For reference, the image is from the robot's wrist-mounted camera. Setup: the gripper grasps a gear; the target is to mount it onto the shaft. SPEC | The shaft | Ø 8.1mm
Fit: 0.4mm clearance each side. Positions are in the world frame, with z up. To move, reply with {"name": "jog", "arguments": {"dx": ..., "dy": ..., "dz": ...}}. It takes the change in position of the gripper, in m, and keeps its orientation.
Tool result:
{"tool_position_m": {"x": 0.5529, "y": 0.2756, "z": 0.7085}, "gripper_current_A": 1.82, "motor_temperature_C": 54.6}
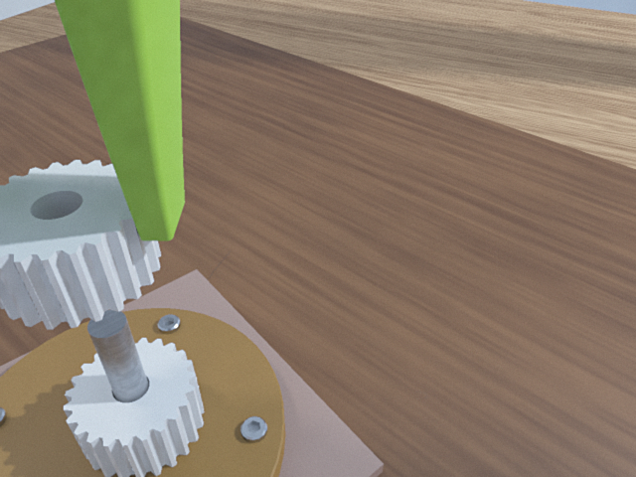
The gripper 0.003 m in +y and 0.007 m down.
{"name": "jog", "arguments": {"dx": 0.0000, "dy": 0.0030, "dz": -0.0070}}

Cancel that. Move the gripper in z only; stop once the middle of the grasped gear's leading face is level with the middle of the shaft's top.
{"name": "jog", "arguments": {"dx": 0.0000, "dy": 0.0000, "dz": -0.0150}}
